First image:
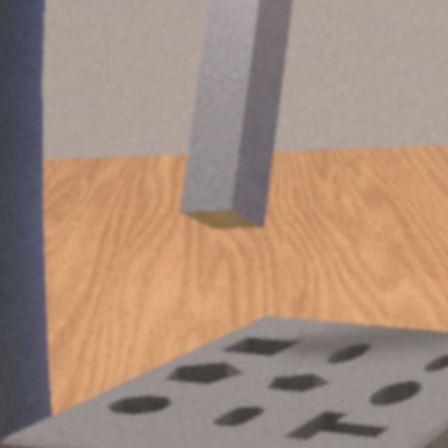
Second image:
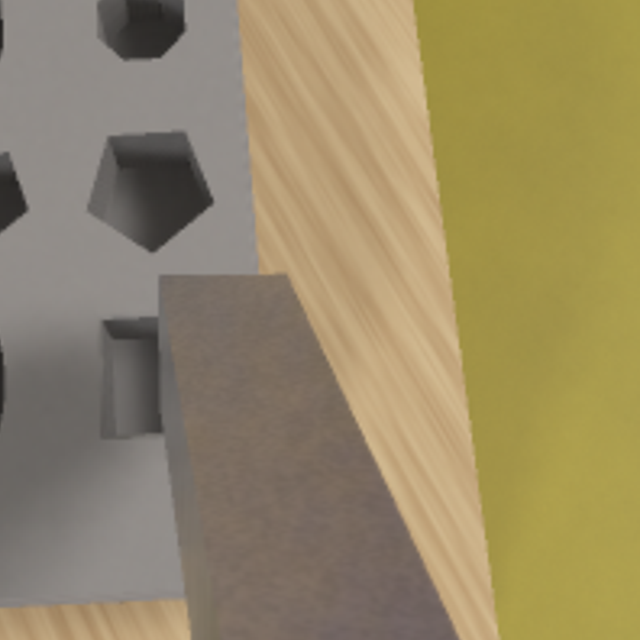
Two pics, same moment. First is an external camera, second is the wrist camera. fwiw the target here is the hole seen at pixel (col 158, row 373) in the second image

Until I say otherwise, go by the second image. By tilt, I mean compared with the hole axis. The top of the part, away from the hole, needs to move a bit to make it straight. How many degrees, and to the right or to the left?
5° to the left
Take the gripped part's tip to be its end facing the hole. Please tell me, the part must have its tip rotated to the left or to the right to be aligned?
To the right.
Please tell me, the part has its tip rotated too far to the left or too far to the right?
Too far to the left.
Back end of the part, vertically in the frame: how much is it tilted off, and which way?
27°, down
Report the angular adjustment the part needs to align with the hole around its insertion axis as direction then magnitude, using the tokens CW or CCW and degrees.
CCW 3
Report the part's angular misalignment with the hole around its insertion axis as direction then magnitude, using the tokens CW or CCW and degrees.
CW 3
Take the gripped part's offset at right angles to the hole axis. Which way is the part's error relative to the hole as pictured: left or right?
Right
